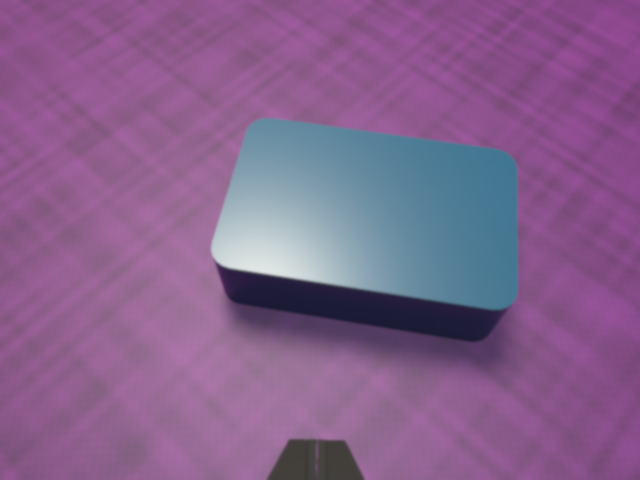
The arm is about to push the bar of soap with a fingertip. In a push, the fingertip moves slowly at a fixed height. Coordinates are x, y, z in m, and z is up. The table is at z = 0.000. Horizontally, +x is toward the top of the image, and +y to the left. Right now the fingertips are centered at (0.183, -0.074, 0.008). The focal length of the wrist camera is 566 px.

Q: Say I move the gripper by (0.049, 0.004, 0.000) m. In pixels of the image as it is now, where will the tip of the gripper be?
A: (302, 262)

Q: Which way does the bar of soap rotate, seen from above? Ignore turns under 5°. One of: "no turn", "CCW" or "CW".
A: CW

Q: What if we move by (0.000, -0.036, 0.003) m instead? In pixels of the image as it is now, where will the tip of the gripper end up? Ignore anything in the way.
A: (474, 445)

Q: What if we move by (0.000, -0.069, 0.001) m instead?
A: (611, 447)
